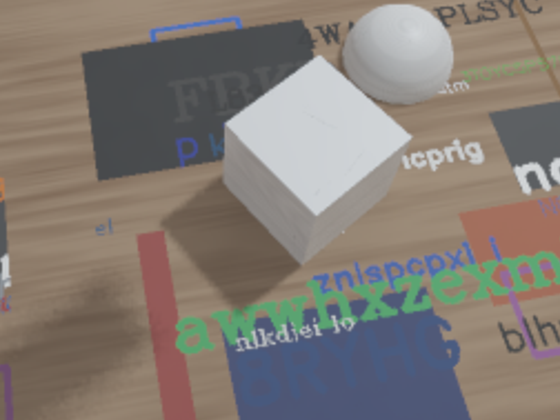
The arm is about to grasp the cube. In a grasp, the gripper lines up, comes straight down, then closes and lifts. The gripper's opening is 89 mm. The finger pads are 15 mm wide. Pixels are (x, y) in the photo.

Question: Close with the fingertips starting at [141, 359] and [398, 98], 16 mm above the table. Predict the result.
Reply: It's held firmly, and lifts cleanly.
